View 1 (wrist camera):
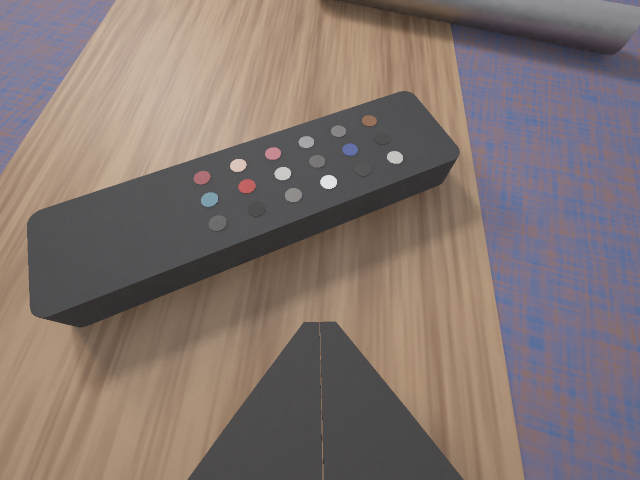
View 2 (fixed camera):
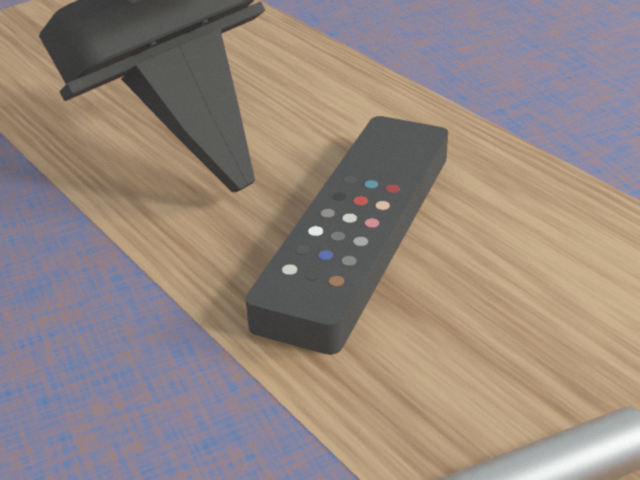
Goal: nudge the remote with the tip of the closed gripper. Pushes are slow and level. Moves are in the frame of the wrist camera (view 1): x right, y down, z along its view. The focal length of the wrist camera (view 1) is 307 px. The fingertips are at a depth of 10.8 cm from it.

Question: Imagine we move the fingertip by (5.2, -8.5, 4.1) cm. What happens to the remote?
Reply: It slides, and turns counterclockwise by about 15° (seen from above).
